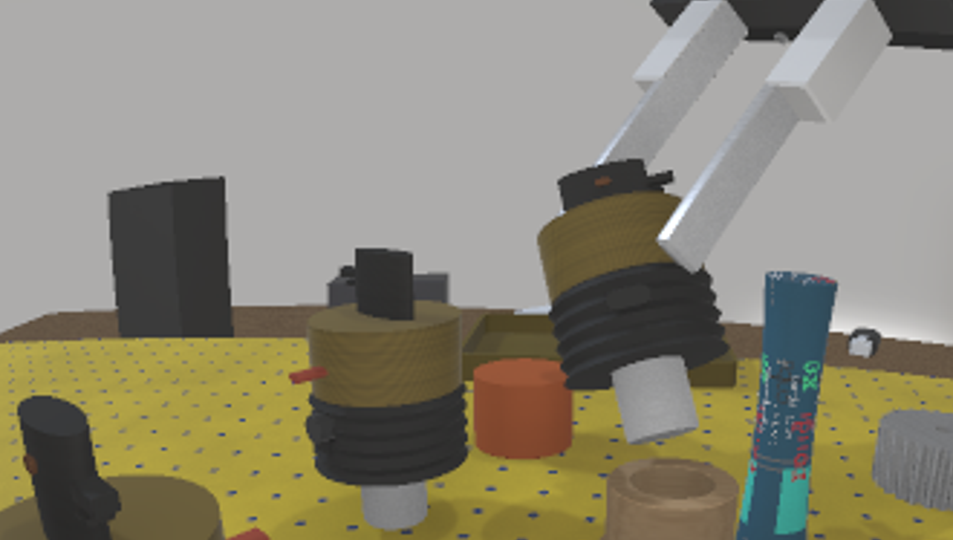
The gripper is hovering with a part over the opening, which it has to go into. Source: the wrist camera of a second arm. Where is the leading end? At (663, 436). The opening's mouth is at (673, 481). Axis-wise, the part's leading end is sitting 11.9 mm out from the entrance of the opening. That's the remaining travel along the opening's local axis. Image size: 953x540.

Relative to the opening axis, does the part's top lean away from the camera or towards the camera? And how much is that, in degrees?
Away, 26°

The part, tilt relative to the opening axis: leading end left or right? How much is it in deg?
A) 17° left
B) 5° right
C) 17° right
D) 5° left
C

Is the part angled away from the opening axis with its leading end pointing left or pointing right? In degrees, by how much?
Right, 17°

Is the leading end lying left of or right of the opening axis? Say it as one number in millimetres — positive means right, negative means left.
-3.5

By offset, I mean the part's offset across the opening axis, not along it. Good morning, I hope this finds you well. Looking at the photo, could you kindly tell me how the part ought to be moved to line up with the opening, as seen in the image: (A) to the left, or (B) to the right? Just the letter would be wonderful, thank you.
B
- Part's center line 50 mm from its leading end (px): (624, 269)
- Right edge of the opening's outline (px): (715, 483)
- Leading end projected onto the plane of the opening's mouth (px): (661, 475)
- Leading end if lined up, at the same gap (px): (675, 441)
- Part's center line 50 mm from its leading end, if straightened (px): (675, 258)
